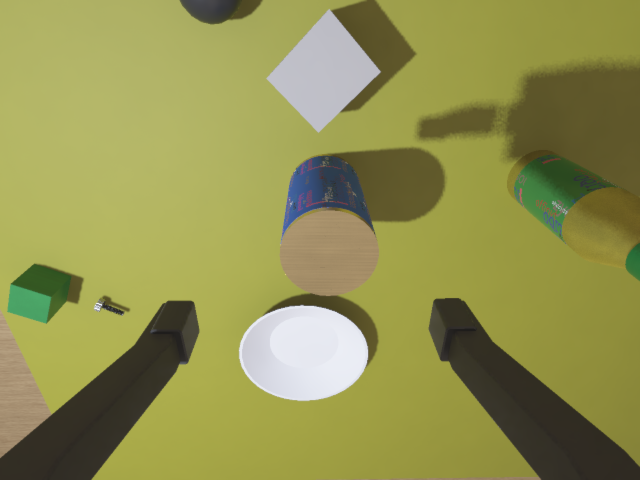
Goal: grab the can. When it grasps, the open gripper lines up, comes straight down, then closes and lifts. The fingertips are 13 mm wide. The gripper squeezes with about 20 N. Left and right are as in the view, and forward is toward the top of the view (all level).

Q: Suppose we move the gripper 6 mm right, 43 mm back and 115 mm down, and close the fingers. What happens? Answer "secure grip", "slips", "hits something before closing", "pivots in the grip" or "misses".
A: secure grip

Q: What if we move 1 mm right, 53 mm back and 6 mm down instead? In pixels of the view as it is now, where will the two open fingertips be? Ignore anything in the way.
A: [222, 400] and [413, 398]

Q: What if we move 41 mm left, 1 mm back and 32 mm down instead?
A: [121, 271] and [318, 270]

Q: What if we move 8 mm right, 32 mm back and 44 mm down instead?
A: [244, 309] and [414, 308]

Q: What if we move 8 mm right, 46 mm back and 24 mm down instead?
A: [241, 359] and [420, 357]
